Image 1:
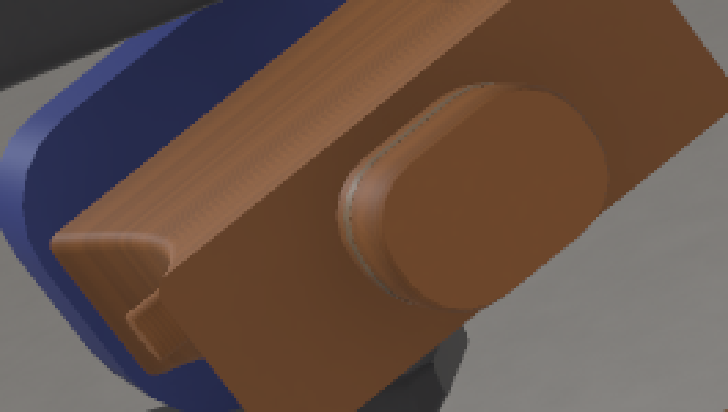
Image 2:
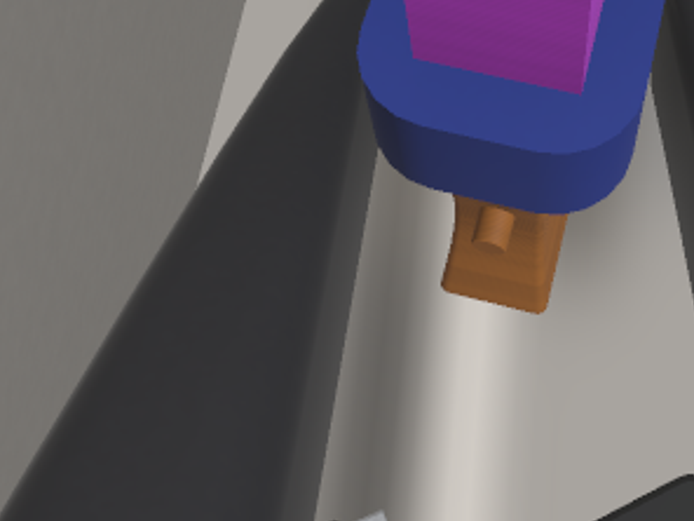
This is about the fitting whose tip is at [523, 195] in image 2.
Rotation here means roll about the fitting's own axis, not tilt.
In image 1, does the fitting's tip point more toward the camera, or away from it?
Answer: toward

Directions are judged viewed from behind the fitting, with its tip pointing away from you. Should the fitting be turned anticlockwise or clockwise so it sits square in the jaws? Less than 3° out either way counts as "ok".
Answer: anticlockwise

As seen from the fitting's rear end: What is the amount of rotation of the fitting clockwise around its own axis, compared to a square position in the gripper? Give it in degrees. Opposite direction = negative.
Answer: 13.8

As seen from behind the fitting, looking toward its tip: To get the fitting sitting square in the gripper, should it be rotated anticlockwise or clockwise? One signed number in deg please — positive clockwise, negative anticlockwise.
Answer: -13.8

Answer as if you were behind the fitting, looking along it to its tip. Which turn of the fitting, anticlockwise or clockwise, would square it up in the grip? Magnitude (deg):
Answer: anticlockwise, 13.8°
